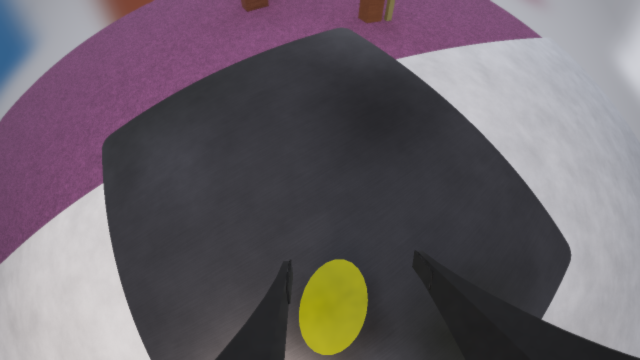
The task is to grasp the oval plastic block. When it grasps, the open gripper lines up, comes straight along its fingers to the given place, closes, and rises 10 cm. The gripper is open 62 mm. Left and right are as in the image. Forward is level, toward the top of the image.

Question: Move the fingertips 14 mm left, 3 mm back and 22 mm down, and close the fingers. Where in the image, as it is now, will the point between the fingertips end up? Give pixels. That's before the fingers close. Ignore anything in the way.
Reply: [326, 275]

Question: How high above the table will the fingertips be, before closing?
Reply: 38 mm

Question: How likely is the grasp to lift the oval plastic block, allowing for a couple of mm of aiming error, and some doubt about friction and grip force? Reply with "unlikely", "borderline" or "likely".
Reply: likely
